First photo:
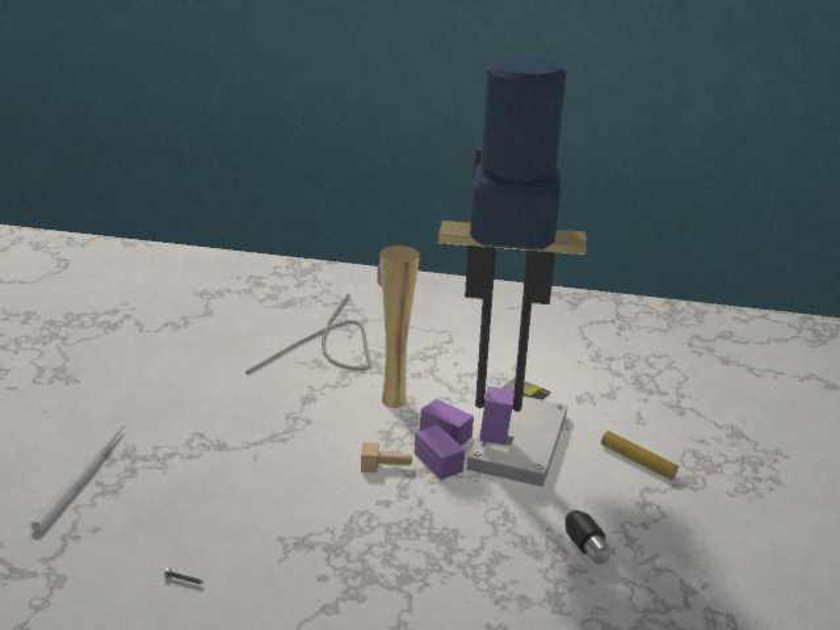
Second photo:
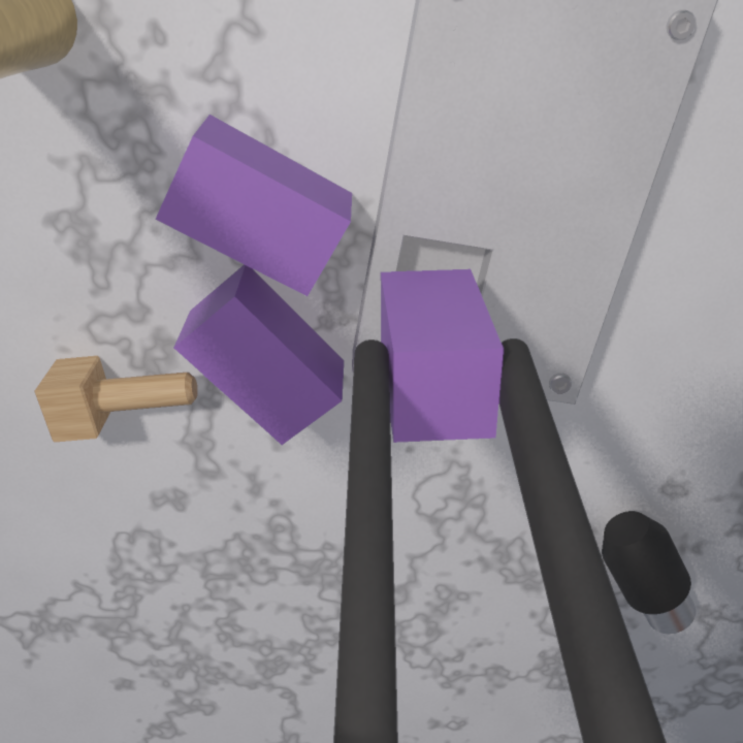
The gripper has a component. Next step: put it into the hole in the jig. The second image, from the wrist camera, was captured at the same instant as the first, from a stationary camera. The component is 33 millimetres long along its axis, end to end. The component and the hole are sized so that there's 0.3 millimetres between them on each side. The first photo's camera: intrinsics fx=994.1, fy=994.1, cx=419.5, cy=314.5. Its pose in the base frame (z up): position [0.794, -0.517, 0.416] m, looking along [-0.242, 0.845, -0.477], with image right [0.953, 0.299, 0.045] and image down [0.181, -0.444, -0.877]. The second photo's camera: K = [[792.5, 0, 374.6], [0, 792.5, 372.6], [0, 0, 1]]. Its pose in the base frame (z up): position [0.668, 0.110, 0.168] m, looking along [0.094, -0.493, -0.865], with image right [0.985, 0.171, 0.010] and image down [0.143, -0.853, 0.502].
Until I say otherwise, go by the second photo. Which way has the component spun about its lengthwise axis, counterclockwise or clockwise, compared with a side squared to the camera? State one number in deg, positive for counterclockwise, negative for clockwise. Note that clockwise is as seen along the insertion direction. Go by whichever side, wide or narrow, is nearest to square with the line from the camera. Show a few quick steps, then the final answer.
Across its tip, its midline runs from (380, 312) to (468, 309)
Square to the camera, that would run from (382, 322) to (467, 300)
So it's rolled about 14° clockwise
Final answer: -14
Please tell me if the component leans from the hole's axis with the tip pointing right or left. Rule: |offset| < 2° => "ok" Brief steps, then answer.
Tip at (424, 311)
30 mm back along its center line: (444, 386)
If it were straight, that would be at (435, 384)
The difference has a component of 8.0 px right
At about 5.67 px/mm, that's 8.0 / 5.67 = 1.4 mm
Its back end leans asin(1.4 / 30) = 3° that way, so its tip points left
Final answer: Left
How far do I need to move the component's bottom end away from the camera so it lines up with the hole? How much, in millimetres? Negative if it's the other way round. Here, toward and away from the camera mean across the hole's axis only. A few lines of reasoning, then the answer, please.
The second photo: tip at (424, 311), hole at (439, 285)
The first photo: tip at (493, 435), hole at (497, 441)
Let g be the gap along the axis, d the offset away from the second photo's camera, and s the offset to the right in the second photo
s ≈ -4.0 mm
In the second photo it looks 4.7 mm out along the axis: 0.41 g + 0.91 d + 0.03 s = 4.7
In the first photo it looks 3.8 mm out along the axis: 0.82 g - 0.57 d + 0.11 s = 3.8
Solving: g = 6.7 mm, d = 2.3 mm
Final answer: -2.3
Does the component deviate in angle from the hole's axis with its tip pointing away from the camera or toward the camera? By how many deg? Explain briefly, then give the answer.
If it were straight, the component would be seen about 26° from end-on
It's seen about 27° from end-on
Its back end leans 27 - 26 = 1° away from the camera, so its tip points toward the camera
Final answer: 1° toward
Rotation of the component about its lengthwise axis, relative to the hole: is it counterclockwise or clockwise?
Counterclockwise
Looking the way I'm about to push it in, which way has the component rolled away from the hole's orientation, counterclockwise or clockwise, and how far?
Counterclockwise, 10°.
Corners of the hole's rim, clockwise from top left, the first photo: (488, 431), (514, 436), (508, 452), (481, 446)
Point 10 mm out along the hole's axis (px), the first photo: (499, 429)
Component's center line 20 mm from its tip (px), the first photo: (497, 411)
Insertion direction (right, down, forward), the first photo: [-0.05, 0.88, 0.48]
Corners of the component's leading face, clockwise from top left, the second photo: (380, 272), (470, 268), (466, 348), (381, 351)
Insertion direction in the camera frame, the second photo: [-0.01, -0.50, 0.86]
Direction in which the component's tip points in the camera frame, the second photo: [-0.06, -0.51, 0.86]
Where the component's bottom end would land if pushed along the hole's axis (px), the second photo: (422, 297)
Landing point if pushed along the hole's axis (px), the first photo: (492, 443)
